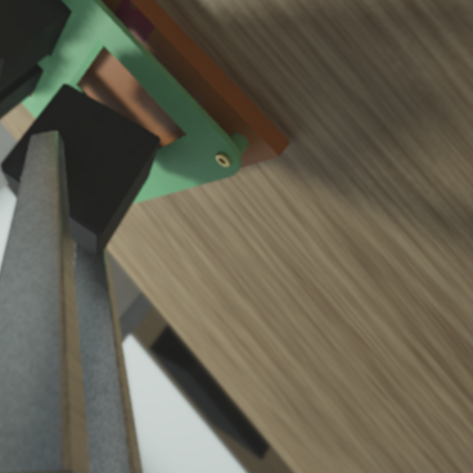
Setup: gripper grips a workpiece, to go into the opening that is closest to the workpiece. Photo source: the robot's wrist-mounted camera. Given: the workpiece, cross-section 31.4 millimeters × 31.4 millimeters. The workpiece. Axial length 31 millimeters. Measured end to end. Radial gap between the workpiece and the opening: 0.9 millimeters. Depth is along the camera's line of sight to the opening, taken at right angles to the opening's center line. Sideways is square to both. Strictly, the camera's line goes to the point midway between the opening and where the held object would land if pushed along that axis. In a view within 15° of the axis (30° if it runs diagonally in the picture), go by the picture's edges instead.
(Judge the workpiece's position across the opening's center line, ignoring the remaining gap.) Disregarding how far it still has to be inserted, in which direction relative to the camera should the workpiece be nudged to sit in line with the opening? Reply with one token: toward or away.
toward

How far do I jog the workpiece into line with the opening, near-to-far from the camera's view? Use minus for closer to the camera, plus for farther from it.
-3.0 mm

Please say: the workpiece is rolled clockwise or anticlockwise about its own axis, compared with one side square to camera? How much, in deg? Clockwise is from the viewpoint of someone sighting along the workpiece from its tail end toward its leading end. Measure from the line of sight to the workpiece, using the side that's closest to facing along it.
12° anticlockwise

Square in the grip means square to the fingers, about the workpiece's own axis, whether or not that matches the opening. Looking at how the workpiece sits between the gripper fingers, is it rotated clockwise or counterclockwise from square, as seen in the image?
Clockwise

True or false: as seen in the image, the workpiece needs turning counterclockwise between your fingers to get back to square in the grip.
True

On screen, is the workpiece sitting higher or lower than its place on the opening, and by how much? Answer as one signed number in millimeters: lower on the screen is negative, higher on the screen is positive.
-2.4 mm

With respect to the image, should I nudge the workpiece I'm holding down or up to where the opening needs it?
up

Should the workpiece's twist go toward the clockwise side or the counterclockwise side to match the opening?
clockwise

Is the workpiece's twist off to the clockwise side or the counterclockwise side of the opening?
counterclockwise

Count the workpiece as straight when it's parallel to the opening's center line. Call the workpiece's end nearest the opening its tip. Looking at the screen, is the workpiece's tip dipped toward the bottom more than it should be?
No

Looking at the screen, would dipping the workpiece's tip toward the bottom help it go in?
Yes

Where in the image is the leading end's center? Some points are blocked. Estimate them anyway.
(110, 130)

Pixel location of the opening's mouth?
(123, 108)

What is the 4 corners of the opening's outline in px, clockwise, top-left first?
(101, 46), (185, 136), (140, 159), (74, 86)

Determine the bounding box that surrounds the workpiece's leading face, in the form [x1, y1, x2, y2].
[68, 84, 159, 172]

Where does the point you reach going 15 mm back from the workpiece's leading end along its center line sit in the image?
(83, 170)

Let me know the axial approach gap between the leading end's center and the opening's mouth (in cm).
0.68

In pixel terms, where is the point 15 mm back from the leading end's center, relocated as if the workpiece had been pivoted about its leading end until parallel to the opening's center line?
(75, 163)

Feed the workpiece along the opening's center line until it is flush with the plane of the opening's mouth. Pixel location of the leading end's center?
(125, 116)

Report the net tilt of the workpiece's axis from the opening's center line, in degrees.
12
